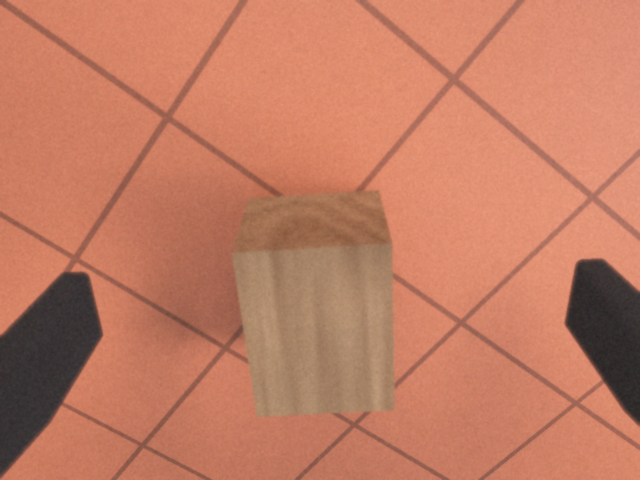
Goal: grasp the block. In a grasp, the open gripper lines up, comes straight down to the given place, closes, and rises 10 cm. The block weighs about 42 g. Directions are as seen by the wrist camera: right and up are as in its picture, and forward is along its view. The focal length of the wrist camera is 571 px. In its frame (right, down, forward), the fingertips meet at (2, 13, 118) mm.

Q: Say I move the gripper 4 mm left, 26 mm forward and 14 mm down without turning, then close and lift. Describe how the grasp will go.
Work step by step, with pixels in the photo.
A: Open fingertips: (122, 349) and (510, 340)
Their height above the table: 39 mm
Way in: clear.
Between the pads: nothing. They close 4 mm short of it.
Answer: The fingers miss it, and close on air.

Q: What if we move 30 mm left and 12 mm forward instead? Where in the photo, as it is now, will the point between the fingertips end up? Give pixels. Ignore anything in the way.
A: (198, 294)

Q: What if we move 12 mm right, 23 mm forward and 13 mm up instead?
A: (376, 237)

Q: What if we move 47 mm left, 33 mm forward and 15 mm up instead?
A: (153, 231)

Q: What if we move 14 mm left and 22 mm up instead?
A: (264, 194)

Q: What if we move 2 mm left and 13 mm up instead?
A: (321, 239)

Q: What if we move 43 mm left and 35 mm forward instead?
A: (167, 286)

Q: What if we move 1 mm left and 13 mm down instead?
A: (325, 361)

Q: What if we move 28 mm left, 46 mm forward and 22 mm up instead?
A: (230, 206)
